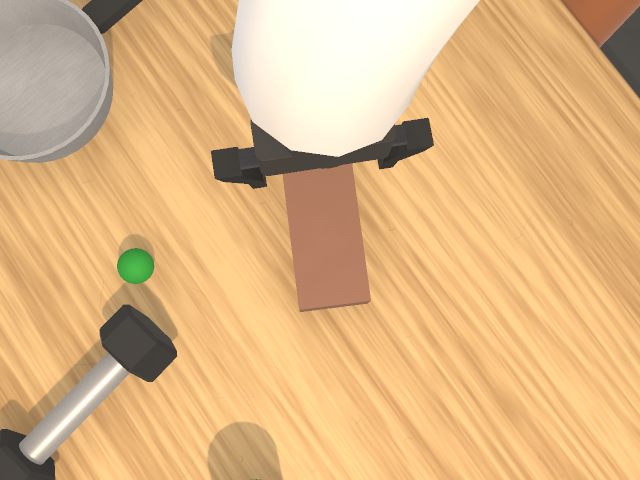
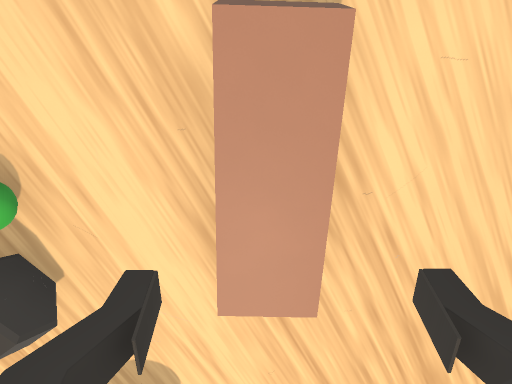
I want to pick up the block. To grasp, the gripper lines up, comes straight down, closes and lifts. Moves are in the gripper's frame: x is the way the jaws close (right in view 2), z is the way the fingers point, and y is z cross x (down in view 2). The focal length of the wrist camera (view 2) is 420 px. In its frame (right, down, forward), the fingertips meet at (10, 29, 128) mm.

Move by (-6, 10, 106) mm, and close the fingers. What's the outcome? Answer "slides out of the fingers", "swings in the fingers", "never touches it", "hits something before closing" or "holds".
holds
